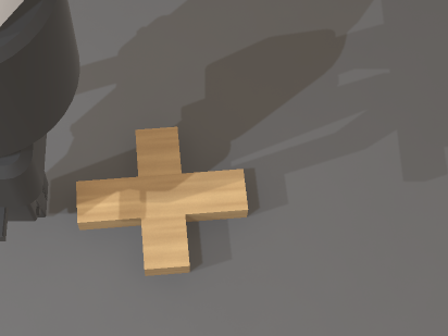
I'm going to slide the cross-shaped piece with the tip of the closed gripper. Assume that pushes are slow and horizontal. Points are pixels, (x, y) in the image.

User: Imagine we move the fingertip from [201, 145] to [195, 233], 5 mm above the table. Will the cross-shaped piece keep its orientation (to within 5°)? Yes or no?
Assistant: No
